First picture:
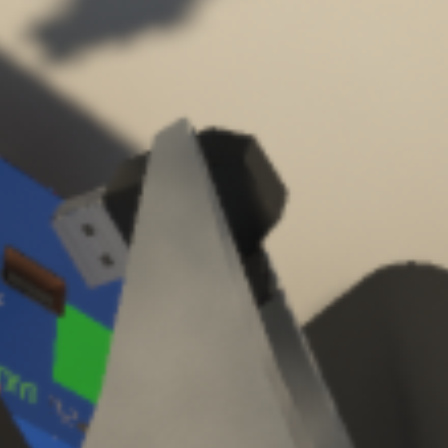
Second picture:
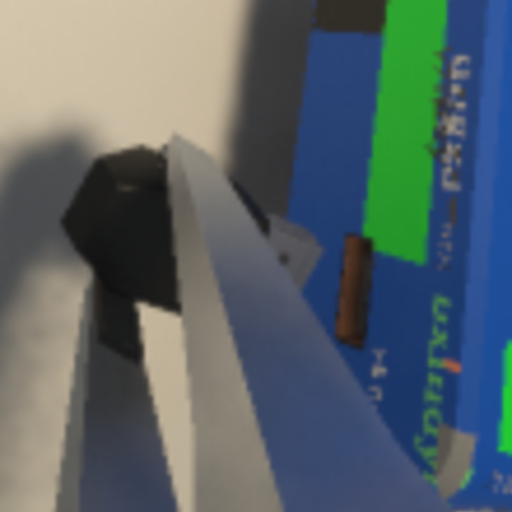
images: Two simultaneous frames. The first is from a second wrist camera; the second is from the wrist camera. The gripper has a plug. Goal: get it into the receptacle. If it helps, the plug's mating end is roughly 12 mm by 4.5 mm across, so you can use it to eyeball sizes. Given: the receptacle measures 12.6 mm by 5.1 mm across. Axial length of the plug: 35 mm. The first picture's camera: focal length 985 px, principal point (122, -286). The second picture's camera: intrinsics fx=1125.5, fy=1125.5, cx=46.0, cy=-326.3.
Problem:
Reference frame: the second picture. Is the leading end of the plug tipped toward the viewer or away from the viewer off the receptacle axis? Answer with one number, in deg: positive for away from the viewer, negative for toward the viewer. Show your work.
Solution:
Leading end at (294, 277)
30 mm back along its center line: (120, 214)
If it were straight, that would be at (104, 240)
The difference has a component of 10.5 px toward the viewer
At about 4.22 px/mm, that's 10.5 / 4.22 = 2.5 mm
Its back end leans asin(2.5 / 30) = 5° that way, so its leading end points away from the viewer
=> 5
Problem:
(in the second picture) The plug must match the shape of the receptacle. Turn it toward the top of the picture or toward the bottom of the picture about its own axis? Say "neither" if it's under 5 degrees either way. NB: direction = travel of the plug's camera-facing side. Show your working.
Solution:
Across its leading end, its midline runs from (272, 316) to (316, 238)
Matched to the receptacle, that would run from (284, 326) to (304, 230)
So it's rolled about 25° toward the bottom of the picture
=> up
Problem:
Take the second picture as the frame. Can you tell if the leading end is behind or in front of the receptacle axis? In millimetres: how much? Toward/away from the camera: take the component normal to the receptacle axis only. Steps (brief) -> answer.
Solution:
The second picture: leading end at (294, 277), receptacle at (354, 289)
The first picture: leading end at (74, 245), receptacle at (34, 281)
Let g be the gap along the axis, d the offset away from the second picture's camera, and s the offset downward in the second picture
s ≈ 0.0 mm
In the second picture it looks 7.8 mm out along the axis: 0.74 g + 0.67 d = 7.8
In the first picture it looks -1.6 mm across the axis (down is positive): -0.79 d - 0.61 s = -1.6
Solving: g = 8.7 mm, d = 2.0 mm
=> 2.0 mm behind
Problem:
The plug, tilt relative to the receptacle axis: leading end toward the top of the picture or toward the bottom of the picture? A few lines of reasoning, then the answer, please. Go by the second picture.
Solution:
Leading end at (294, 277)
30 mm back along its center line: (120, 214)
If it were straight, that would be at (104, 240)
The difference has a component of 27.8 px toward the top of the picture
At about 8.9 px/mm, that's 27.8 / 8.9 = 3.1 mm
Its back end leans asin(3.1 / 30) = 6° that way, so its leading end points toward the bottom of the picture
=> down
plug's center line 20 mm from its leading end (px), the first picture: (179, 207)
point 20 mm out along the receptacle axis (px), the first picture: (127, 228)
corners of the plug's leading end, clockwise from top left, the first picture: (59, 202), (99, 268), (88, 289), (48, 221)
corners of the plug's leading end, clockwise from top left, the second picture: (307, 227), (325, 249), (281, 328), (263, 305)
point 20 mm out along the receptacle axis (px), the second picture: (235, 266)
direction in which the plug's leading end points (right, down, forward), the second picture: [0.80, 0.46, 0.38]
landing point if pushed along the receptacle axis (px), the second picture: (344, 287)
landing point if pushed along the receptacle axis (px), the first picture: (35, 267)
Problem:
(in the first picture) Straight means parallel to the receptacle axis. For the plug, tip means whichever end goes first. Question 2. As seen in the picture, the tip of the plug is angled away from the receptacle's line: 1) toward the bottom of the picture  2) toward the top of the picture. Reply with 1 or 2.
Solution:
2
